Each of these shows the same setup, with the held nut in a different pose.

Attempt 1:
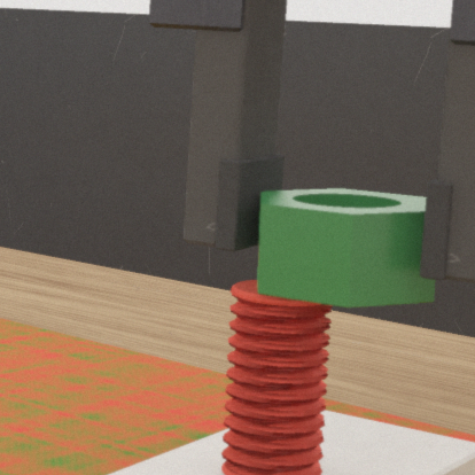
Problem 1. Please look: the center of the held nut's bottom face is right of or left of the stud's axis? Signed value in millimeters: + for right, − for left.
13.6

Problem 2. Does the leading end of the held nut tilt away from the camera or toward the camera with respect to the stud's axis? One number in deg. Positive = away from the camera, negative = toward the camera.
0

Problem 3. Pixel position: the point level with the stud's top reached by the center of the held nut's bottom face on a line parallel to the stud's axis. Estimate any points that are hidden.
x=342, y=291

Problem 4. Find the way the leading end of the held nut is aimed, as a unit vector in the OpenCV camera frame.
[-0.02, 0.99, 0.14]

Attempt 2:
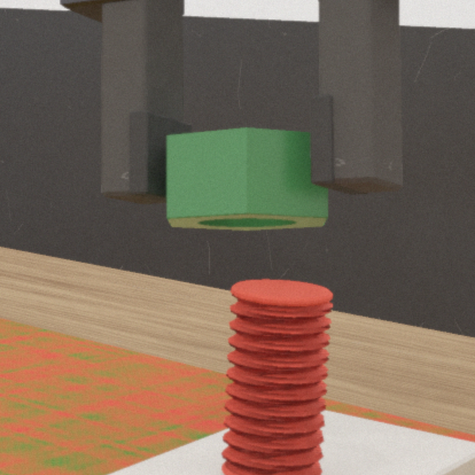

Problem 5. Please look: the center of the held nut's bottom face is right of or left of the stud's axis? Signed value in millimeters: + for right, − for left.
-9.2

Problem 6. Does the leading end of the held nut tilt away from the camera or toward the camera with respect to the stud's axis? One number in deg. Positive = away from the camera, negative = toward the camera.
-13

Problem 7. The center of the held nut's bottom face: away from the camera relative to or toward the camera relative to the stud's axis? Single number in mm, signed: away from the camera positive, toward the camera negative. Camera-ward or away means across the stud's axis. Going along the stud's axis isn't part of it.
27.4

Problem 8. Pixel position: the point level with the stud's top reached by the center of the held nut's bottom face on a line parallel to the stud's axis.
x=244, y=266

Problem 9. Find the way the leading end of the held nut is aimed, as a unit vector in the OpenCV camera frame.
[-0.01, 0.99, -0.10]

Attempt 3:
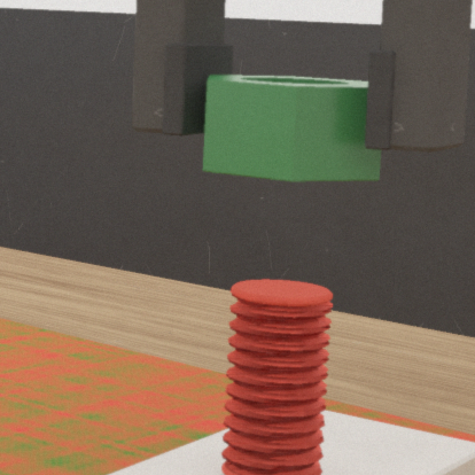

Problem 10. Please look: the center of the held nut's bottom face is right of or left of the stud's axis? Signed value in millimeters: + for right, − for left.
0.0

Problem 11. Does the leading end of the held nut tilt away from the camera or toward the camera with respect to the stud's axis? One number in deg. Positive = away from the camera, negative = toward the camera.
0

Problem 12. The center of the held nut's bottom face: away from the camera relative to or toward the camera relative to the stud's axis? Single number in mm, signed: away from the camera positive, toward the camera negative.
0.0

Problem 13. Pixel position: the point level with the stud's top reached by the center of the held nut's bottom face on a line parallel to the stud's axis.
x=282, y=288

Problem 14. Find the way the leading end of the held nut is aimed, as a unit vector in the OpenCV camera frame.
[-0.04, 0.99, 0.13]

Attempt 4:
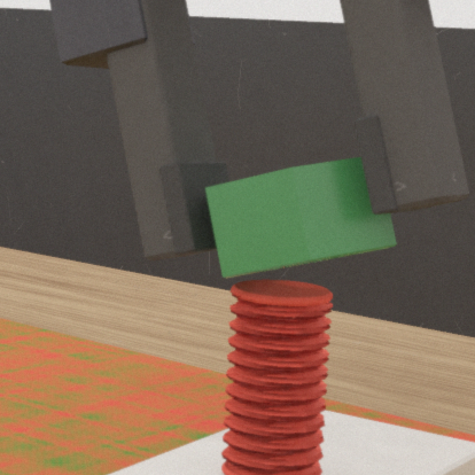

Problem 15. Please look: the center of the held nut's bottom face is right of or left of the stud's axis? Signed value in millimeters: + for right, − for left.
5.5

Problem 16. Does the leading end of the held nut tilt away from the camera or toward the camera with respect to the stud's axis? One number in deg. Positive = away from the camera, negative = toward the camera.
-10

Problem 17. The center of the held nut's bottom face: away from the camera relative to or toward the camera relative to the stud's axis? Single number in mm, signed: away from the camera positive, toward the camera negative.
-1.9

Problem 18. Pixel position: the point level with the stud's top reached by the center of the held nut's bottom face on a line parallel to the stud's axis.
x=306, y=291

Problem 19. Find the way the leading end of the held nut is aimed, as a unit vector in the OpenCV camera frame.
[0.18, 0.98, -0.08]

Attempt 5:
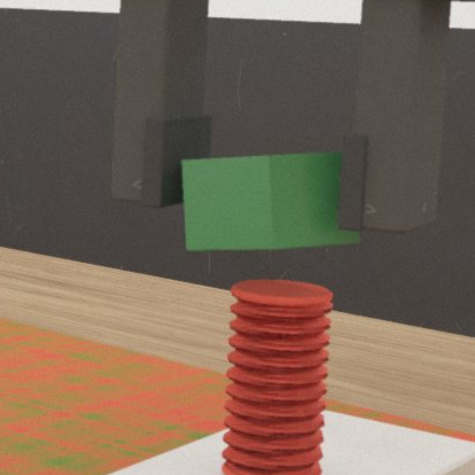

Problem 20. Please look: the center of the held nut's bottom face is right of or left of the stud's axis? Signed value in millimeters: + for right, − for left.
-2.9

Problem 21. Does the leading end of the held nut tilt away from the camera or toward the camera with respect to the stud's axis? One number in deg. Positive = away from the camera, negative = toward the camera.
-6

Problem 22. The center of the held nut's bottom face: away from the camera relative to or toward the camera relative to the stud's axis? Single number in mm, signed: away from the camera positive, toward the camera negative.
2.4

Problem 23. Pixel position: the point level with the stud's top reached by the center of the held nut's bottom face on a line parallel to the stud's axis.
x=269, y=285

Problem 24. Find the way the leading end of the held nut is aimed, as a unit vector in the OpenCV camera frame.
[0.05, 1.00, 0.02]

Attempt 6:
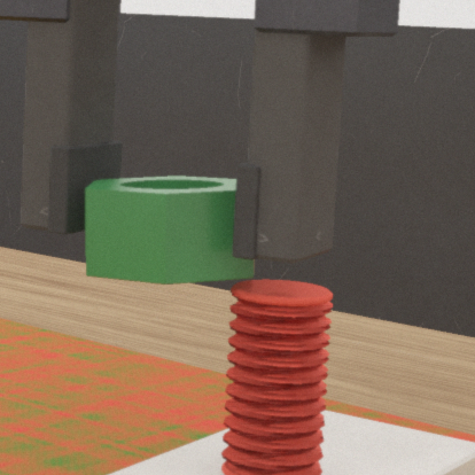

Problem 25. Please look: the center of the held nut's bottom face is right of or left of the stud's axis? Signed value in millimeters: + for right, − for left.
-25.6

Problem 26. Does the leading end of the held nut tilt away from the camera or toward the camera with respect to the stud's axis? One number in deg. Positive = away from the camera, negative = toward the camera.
-1

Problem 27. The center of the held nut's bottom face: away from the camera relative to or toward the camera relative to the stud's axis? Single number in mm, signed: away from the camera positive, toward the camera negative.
7.8

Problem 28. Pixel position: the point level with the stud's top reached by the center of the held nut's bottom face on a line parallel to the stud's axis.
x=171, y=275

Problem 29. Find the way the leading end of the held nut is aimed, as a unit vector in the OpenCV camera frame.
[0.01, 0.99, 0.10]
